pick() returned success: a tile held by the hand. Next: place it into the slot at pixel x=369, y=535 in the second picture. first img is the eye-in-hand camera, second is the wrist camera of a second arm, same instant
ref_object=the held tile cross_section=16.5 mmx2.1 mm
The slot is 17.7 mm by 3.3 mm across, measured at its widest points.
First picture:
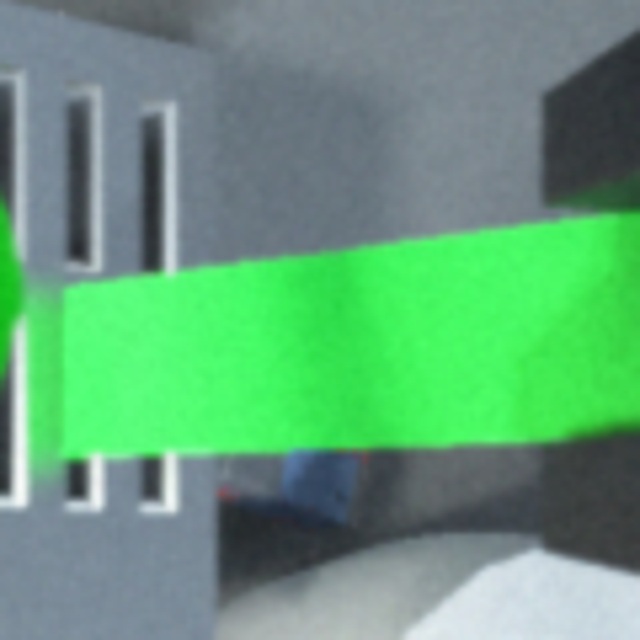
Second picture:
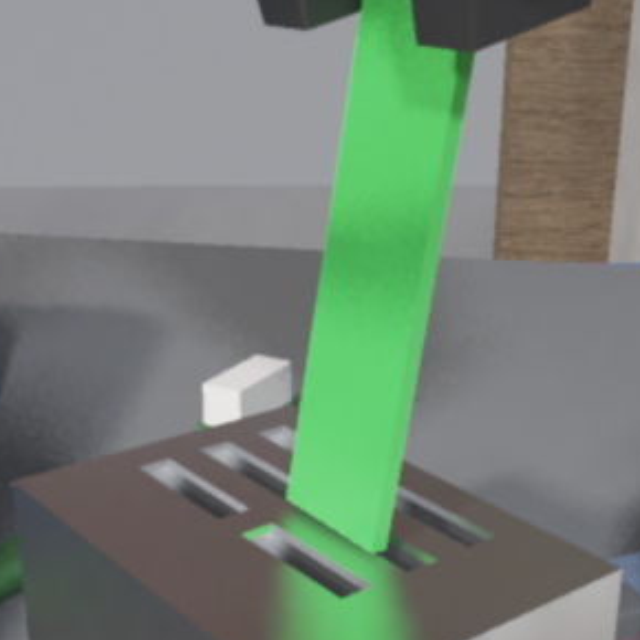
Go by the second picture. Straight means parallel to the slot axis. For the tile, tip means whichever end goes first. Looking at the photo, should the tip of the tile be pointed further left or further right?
It should be pointed further right.
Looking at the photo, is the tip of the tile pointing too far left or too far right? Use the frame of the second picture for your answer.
It's pointing too far left.
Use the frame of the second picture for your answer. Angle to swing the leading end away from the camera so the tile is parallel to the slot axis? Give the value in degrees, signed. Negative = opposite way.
4.4
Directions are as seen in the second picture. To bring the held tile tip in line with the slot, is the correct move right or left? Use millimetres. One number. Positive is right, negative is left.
4
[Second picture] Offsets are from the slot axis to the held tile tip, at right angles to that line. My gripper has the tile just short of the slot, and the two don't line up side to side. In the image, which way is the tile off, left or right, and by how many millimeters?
Left, 4 mm
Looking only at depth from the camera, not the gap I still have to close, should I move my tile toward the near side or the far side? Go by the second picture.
Toward the near side.
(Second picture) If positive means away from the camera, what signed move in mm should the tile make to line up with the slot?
-2 mm
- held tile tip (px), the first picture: (70, 373)
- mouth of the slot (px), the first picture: (84, 414)
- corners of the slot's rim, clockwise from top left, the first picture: (71, 325), (97, 328), (97, 502), (71, 501)
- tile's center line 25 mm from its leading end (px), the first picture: (270, 356)
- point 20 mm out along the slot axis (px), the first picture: (217, 396)
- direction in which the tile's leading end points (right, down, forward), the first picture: [-0.71, -0.03, 0.70]
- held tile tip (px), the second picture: (334, 524)
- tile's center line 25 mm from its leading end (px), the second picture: (367, 324)
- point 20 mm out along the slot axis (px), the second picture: (372, 378)
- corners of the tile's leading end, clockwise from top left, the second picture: (286, 499), (300, 497), (385, 551), (371, 553)
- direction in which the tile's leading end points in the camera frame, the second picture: [-0.16, 0.94, 0.31]
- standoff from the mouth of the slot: 1 mm
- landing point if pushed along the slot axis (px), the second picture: (334, 528)
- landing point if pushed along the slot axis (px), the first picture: (66, 373)
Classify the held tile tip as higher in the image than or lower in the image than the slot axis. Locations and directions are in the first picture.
higher
